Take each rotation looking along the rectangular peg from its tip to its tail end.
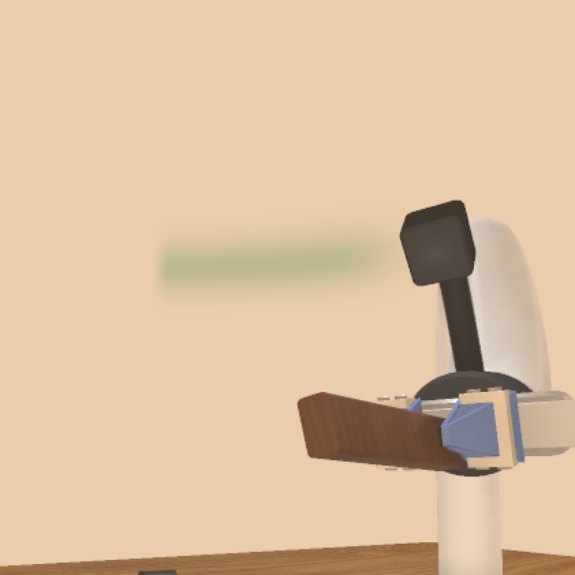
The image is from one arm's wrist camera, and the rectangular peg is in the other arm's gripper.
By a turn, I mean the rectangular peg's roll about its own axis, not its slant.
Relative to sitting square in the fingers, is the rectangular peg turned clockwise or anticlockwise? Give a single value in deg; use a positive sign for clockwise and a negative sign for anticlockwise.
-10
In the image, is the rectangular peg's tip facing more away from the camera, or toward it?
Toward
